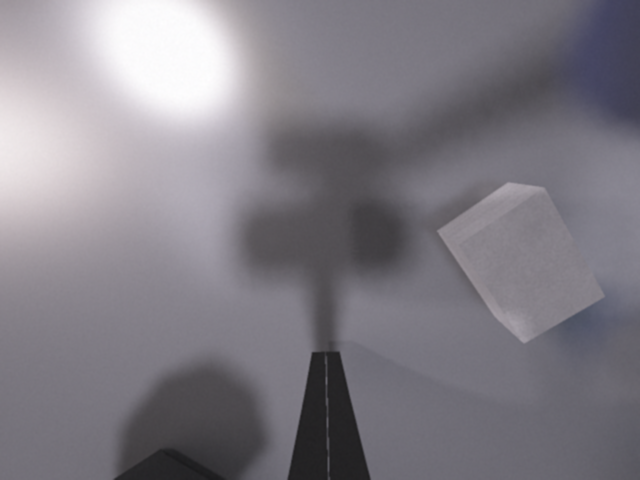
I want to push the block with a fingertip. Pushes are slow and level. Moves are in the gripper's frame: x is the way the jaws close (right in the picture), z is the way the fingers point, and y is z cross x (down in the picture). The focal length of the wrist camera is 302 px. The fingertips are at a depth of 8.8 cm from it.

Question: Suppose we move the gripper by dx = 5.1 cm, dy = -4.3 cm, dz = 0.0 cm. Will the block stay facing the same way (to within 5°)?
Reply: No.
